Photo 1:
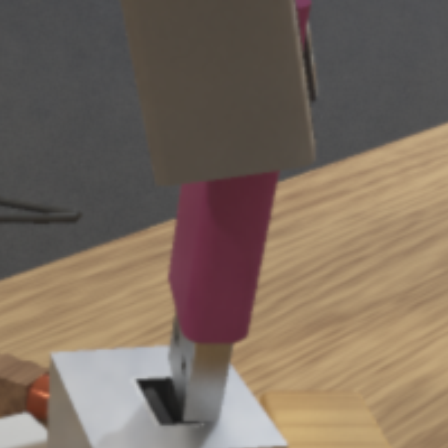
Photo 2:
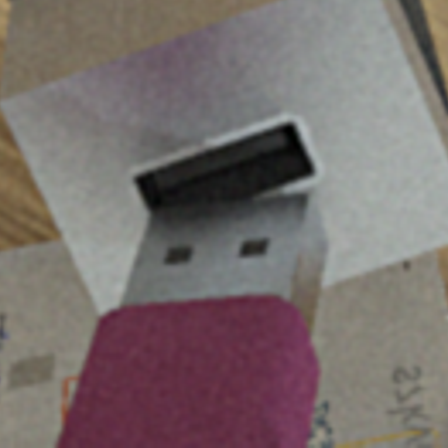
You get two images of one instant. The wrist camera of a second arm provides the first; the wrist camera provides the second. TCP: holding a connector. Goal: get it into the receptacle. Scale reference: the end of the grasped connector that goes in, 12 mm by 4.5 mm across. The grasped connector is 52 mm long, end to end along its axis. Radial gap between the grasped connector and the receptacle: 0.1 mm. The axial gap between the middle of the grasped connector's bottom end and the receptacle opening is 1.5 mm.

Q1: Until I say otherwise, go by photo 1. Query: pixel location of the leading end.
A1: [192, 388]
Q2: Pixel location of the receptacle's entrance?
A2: [166, 400]
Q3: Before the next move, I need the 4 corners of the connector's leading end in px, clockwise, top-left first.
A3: [167, 357], [203, 357], [220, 422], [182, 422]
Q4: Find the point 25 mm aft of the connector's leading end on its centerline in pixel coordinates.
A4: [222, 212]
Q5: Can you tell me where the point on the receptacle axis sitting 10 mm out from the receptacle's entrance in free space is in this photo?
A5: [171, 324]
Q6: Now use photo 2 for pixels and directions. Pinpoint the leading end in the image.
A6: [239, 225]
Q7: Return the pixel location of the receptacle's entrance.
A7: [224, 175]
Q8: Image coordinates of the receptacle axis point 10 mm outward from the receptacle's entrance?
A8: [231, 260]
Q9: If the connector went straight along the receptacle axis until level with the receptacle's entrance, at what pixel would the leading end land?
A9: [238, 213]
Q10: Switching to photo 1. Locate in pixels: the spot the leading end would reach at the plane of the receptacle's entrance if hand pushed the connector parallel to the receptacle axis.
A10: [192, 399]
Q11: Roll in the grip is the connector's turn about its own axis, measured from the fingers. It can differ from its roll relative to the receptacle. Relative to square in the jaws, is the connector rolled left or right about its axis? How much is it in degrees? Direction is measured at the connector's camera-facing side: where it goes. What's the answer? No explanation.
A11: Right, 17 degrees
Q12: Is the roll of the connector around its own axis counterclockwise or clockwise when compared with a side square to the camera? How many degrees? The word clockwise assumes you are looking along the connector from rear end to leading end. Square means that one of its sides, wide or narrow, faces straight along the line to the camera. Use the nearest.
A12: Counterclockwise, 15 degrees
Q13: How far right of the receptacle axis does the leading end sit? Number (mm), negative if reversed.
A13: 3
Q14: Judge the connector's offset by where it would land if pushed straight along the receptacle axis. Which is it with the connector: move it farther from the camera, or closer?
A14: Move it closer to the camera, 1 mm.
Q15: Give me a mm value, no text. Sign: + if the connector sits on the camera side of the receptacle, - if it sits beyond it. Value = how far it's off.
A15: -1
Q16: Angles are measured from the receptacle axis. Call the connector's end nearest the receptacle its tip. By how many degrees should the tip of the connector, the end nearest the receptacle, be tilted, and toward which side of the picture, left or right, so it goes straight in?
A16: 4° to the right
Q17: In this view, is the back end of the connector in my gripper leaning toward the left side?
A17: No
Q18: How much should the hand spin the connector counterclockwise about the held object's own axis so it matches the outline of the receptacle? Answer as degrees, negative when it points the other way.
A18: 6
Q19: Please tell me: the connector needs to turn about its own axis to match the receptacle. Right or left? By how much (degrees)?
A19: Right, 6 degrees
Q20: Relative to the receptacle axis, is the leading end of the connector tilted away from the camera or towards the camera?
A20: Away
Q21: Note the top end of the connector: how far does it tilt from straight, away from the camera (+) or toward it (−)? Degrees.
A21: -13°
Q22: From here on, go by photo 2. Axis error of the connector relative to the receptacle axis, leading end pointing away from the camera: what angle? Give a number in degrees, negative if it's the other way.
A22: -4
